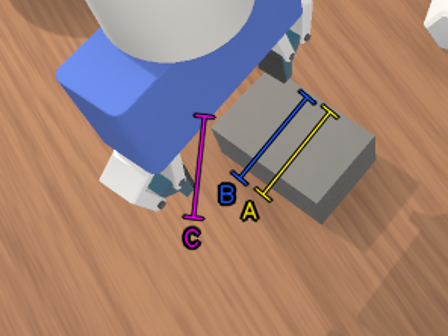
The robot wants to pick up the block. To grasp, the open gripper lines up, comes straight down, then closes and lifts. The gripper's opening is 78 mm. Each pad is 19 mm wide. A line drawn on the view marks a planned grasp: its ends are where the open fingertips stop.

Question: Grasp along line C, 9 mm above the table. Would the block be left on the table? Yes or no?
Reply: Yes
